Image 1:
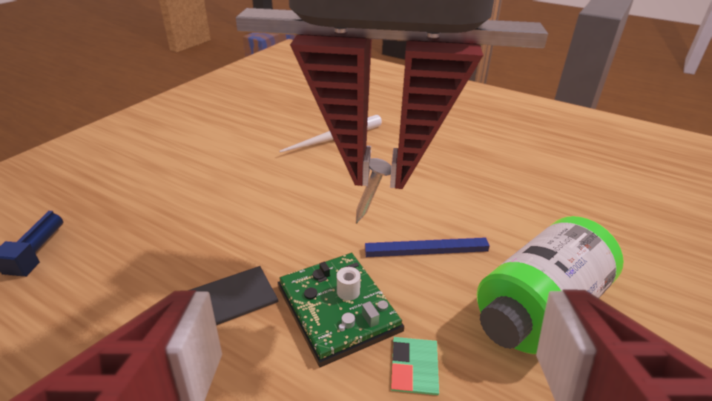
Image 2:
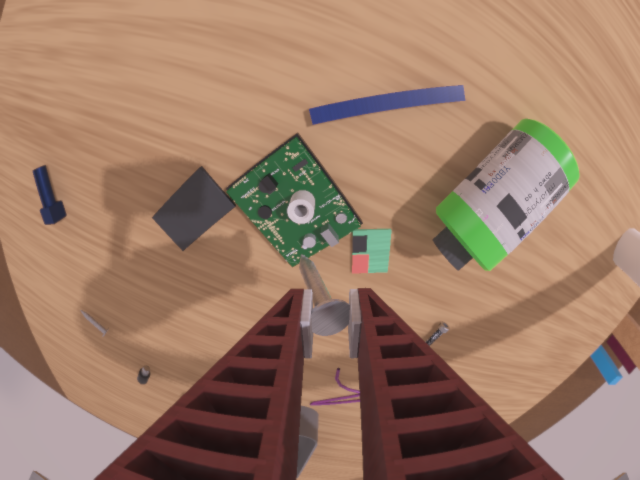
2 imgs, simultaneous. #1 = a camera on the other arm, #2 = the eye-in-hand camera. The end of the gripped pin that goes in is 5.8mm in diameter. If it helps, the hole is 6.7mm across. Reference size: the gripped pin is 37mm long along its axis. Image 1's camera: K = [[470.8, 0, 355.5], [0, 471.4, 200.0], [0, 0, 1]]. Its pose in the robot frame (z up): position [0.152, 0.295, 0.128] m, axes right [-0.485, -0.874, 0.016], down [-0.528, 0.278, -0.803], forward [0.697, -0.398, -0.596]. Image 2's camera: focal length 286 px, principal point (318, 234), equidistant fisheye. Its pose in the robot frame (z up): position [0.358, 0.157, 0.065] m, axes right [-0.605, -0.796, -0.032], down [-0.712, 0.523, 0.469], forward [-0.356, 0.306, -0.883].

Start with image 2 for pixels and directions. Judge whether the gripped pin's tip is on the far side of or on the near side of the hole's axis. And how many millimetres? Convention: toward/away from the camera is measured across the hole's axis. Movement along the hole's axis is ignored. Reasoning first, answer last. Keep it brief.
Image 2: tip at (301, 255), hole at (300, 211)
Image 1: tip at (356, 223), hole at (348, 275)
Let g be the gap along the axis, d the offset away from image 2's camera, and s the offset to the right in image 2
s ≈ 4.0 mm
In image 2 it looks 16.2 mm out along the axis: 0.41 g + 0.91 d - 0.03 s = 16.2
In image 1 it looks 26.9 mm out along the axis: 0.7 g - 0.67 d - 0.24 s = 26.9
Solving: g = 39.8 mm, d = 0.0 mm
Answer: 0.0 mm
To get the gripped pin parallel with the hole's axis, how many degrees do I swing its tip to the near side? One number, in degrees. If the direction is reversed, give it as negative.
6
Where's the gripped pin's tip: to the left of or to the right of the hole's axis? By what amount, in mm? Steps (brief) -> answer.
Tip at (301, 255), hole at (300, 211)
Gap along the axis ≈ 39.9 mm
Pushed straight in, it lands at (308, 213)
Its miss has a component of 7.9 px right
Scale that way ≈ 1.98 px/mm
Offset = 7.9 / 1.98 = 4.0 mm
Answer: right, 4.0 mm
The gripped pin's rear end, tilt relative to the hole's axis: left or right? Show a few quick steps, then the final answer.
Tip at (301, 255)
30 mm back along its center line: (323, 303)
If it were straight, that would be at (293, 308)
The difference has a component of 28.4 px right
At about 3.37 px/mm, that's 28.4 / 3.37 = 8.4 mm
Its rear end leans asin(8.4 / 30) = 16° that way, so its tip points left
Answer: right
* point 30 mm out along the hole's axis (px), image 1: (348, 235)
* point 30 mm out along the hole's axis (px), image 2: (294, 240)
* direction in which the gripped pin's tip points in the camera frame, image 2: [-0.26, -0.42, 0.87]
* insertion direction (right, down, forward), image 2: [0.03, -0.47, 0.88]
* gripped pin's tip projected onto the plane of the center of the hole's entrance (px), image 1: (355, 277)
